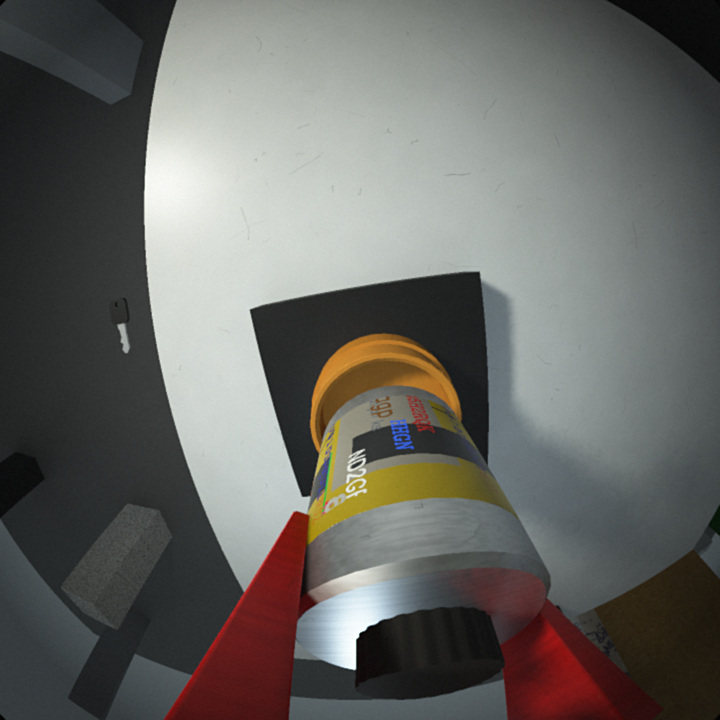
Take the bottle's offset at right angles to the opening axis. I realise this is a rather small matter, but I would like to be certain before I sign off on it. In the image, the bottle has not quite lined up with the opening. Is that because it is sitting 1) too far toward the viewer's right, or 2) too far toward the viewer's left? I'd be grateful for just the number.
1
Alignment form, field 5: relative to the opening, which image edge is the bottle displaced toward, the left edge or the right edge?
Right edge
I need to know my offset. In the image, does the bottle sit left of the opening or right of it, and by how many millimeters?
Right of it, 1.0 mm
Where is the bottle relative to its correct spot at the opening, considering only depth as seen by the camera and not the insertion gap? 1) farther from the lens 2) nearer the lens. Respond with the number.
2
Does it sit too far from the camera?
No.
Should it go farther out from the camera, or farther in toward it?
Farther out from the camera, 2.1 mm.
